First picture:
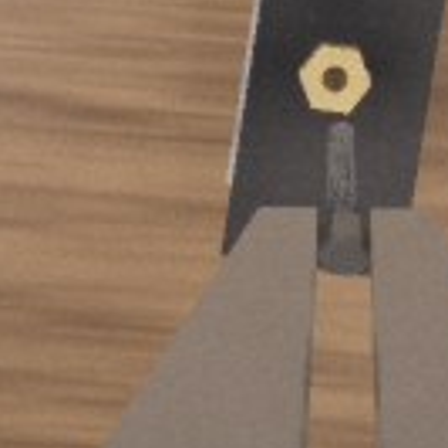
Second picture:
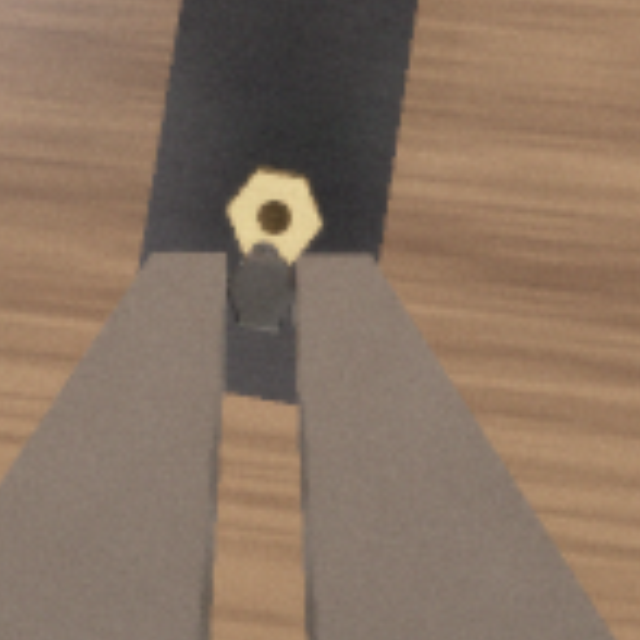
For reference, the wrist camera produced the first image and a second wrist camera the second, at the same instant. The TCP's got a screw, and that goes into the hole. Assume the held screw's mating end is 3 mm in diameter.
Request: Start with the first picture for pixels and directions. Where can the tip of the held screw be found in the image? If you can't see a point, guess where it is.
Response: (342, 132)
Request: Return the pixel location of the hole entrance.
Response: (335, 79)
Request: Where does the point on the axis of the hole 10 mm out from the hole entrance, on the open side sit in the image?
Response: (336, 114)
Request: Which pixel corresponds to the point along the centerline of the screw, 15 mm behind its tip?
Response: (342, 239)
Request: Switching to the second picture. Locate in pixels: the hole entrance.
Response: (274, 217)
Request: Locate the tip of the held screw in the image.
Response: (264, 259)
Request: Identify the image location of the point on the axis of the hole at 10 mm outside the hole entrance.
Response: (272, 262)
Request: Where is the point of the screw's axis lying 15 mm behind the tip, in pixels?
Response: (261, 289)
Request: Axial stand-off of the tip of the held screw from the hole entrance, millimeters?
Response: 12.1 mm
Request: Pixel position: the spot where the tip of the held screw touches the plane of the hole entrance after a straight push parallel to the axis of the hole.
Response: (267, 205)
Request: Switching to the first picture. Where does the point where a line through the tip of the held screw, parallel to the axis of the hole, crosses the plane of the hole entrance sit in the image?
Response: (340, 88)
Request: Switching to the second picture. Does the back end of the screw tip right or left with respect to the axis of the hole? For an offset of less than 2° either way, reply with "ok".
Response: ok
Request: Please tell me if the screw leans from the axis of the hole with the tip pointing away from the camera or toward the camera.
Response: Away
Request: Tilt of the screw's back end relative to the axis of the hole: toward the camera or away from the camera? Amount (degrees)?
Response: Toward, 14°
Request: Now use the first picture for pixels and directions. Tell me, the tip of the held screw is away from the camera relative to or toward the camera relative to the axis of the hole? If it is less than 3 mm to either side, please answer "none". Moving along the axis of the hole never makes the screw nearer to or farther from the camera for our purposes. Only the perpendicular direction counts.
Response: none
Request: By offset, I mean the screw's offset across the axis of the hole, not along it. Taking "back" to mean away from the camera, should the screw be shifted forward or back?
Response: forward
